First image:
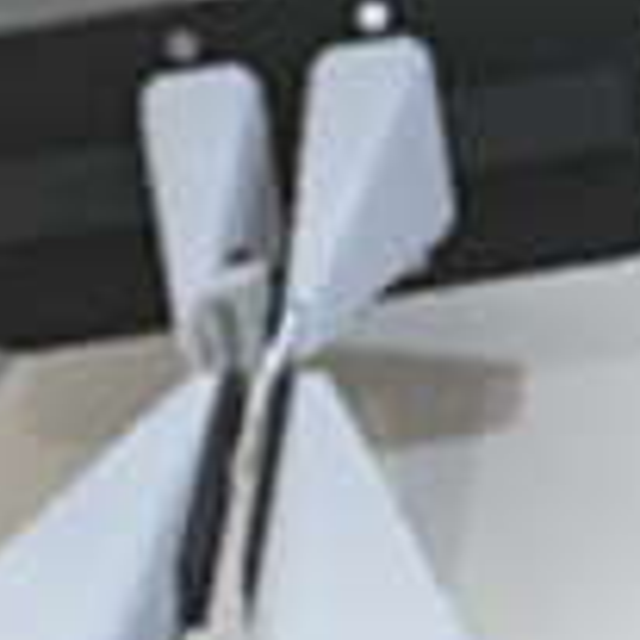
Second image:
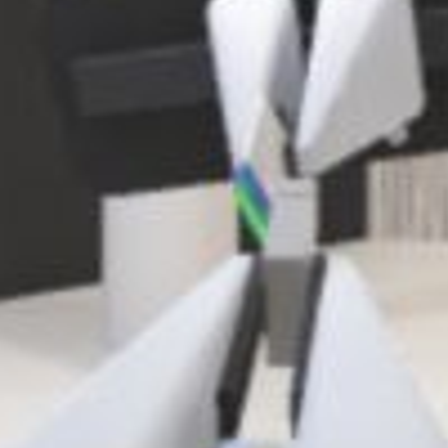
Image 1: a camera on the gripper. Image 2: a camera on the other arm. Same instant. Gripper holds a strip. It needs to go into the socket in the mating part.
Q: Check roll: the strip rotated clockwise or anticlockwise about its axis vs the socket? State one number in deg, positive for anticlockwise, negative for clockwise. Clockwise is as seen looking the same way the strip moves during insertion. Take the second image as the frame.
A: -27
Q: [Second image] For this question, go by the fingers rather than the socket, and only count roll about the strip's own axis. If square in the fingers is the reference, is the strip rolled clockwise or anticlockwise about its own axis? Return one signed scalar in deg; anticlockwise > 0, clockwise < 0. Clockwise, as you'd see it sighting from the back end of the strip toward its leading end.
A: -19
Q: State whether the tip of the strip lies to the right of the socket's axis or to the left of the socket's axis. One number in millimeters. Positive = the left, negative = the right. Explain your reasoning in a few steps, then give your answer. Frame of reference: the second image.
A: Leading end at (255, 223), socket at (298, 229)
Gap along the axis ≈ 1.1 mm
Pushed straight in, it lands at (255, 226)
Its miss has a component of 42.6 px to the left
Scale that way ≈ 7.41 px/mm
Offset = 42.6 / 7.41 = 5.7 mm
=> 5.7
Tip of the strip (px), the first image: (287, 348)
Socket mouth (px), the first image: (233, 358)
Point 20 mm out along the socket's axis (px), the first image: (211, 392)
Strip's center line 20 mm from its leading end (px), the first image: (271, 381)
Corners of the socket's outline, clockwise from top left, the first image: (217, 306), (232, 303), (250, 410), (235, 413)
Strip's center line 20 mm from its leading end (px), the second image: (268, 167)
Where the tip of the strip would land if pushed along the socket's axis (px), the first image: (287, 347)
